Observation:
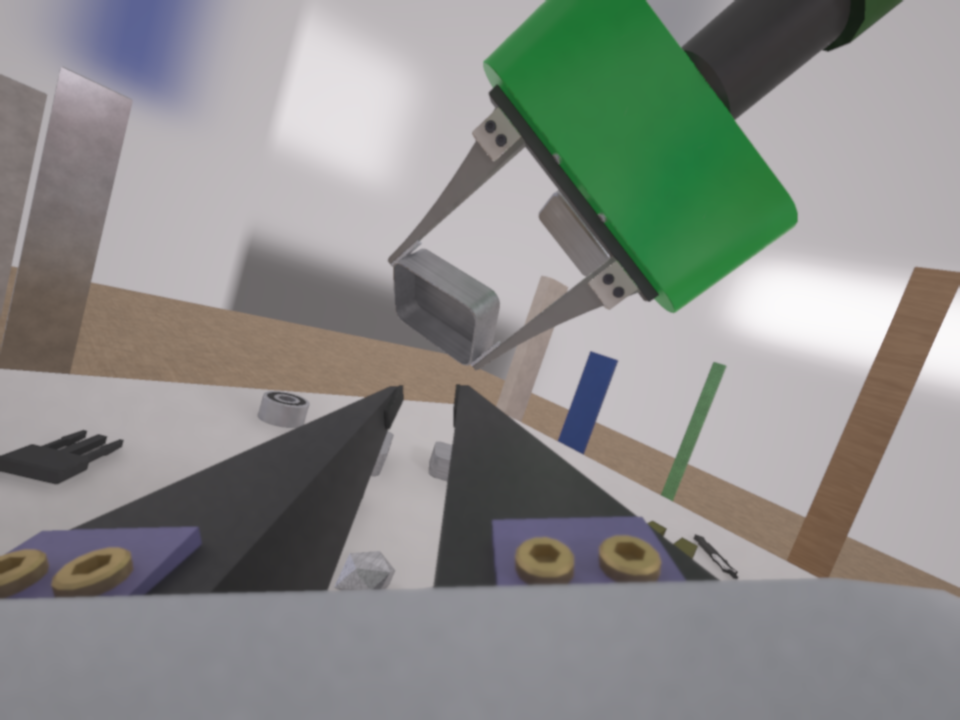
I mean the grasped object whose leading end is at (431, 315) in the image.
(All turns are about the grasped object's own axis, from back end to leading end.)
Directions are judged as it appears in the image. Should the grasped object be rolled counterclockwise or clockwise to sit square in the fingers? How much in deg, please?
Clockwise, 28°
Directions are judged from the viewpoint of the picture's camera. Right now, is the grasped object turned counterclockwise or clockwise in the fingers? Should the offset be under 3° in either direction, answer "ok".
Counterclockwise
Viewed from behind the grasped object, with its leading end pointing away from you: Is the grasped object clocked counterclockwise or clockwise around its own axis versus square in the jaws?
Clockwise
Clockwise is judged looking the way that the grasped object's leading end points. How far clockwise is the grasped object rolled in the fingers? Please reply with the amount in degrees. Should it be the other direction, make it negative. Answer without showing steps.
28
